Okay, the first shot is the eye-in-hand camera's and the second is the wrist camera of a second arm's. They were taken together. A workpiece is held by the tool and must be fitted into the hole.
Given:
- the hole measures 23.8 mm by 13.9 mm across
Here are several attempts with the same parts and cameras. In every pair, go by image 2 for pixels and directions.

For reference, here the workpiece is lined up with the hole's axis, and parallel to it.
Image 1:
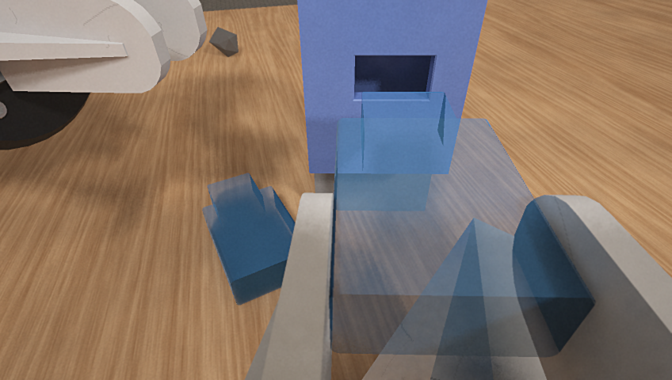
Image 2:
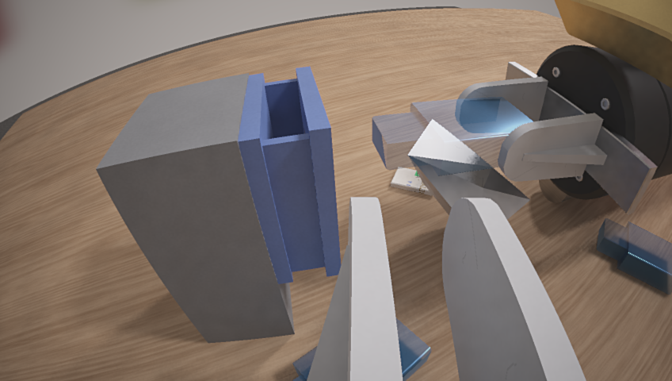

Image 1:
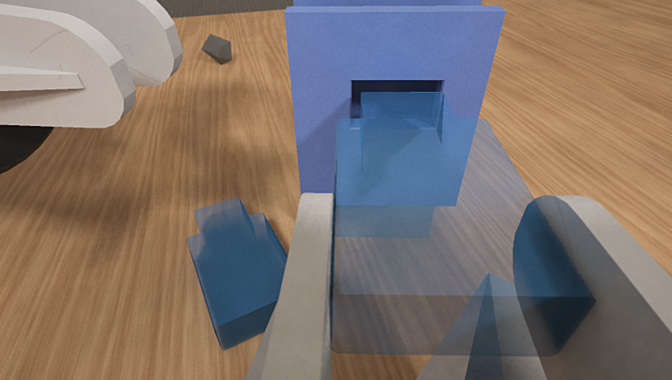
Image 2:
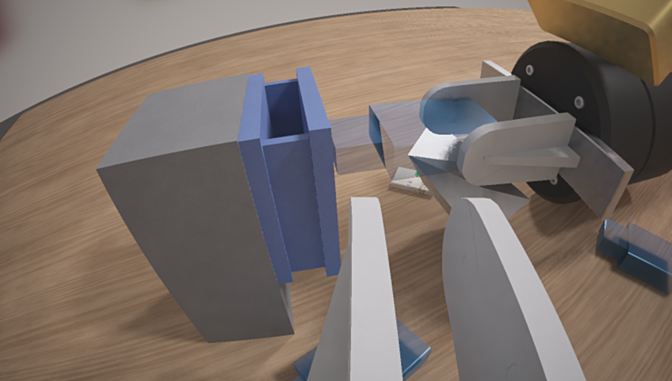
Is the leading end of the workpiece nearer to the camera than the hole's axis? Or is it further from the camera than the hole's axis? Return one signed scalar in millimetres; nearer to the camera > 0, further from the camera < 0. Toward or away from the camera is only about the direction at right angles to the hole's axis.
-0.6
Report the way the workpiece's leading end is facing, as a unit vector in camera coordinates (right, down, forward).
[-0.99, 0.15, -0.08]

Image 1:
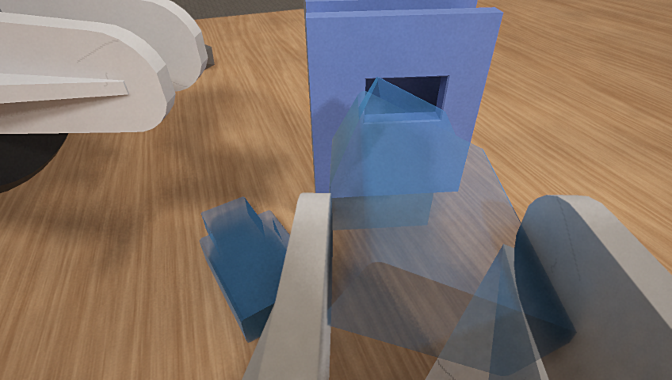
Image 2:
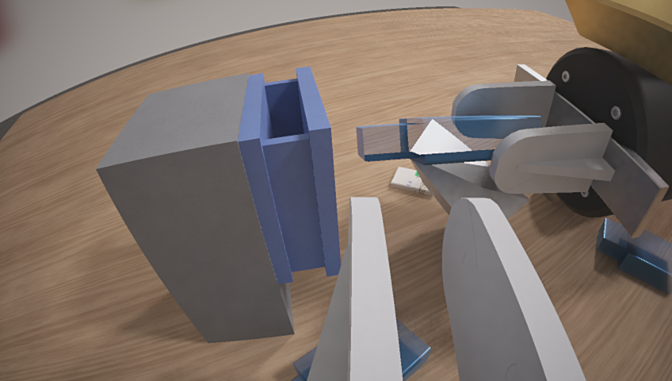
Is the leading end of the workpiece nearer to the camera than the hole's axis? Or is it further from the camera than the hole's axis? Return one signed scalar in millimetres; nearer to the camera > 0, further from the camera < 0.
5.5
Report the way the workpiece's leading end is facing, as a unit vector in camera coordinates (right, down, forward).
[-1.00, 0.09, -0.01]
